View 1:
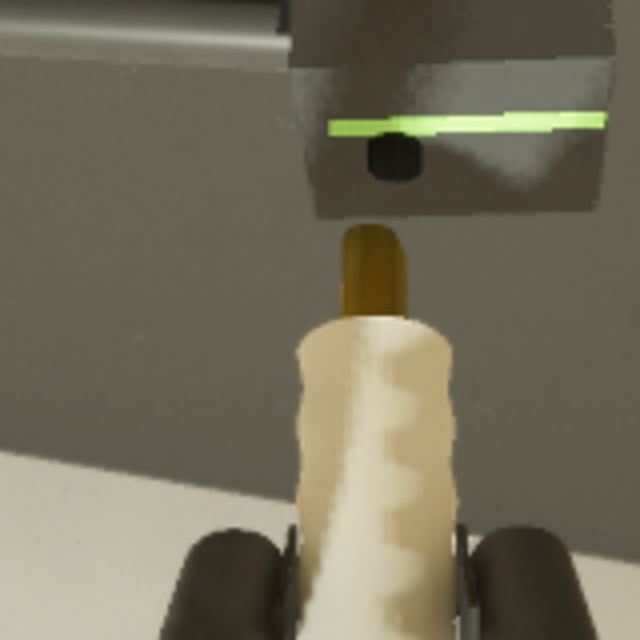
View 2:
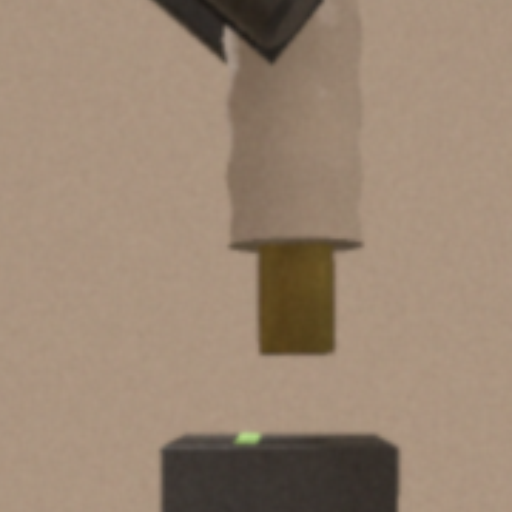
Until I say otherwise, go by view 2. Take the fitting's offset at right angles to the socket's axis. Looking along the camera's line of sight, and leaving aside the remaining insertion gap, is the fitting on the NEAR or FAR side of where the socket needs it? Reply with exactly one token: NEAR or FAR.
NEAR

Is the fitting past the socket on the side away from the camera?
No
